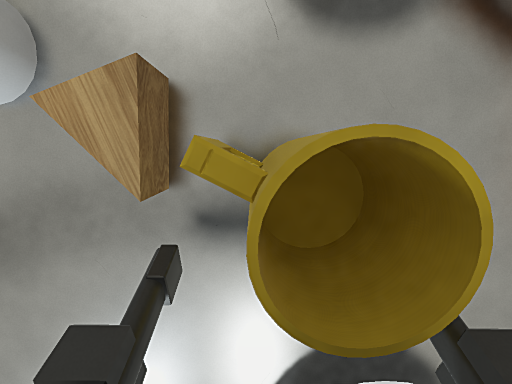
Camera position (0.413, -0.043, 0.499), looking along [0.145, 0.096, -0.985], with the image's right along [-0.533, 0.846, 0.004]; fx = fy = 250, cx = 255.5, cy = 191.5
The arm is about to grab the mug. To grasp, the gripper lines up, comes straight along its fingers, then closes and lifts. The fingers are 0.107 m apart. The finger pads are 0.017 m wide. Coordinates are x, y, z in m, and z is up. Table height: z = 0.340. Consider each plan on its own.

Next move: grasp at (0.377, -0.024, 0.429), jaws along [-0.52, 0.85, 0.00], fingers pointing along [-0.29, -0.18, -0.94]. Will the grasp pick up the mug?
No.

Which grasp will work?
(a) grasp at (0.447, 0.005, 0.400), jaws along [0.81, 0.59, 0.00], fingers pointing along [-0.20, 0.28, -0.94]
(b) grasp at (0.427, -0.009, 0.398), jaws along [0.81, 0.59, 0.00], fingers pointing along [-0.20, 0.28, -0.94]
(b)

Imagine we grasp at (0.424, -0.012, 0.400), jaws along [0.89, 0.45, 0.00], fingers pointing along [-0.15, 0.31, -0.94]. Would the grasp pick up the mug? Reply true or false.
true

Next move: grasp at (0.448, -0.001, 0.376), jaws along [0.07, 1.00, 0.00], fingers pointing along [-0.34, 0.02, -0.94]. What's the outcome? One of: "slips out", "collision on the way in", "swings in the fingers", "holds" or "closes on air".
slips out

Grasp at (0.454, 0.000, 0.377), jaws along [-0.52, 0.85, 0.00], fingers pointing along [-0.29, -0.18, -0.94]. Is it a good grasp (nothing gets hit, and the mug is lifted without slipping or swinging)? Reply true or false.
false
